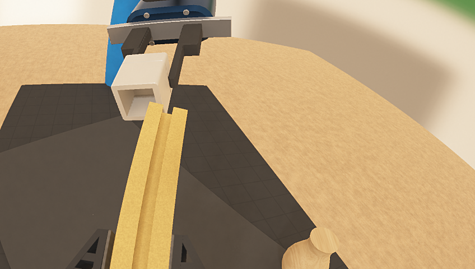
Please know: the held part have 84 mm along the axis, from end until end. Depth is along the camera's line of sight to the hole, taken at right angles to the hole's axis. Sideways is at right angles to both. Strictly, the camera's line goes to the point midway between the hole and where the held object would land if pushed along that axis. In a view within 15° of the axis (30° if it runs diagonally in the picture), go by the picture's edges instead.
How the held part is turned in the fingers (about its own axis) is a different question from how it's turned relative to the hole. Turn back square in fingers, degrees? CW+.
-19°
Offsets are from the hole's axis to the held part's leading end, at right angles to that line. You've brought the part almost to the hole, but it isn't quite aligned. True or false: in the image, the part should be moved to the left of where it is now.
True
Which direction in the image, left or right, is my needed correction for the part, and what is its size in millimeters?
Left, 17 mm
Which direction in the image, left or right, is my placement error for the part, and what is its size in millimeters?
Right, 17 mm
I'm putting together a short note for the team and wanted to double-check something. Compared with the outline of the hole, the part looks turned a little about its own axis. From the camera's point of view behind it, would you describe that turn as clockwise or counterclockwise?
Clockwise
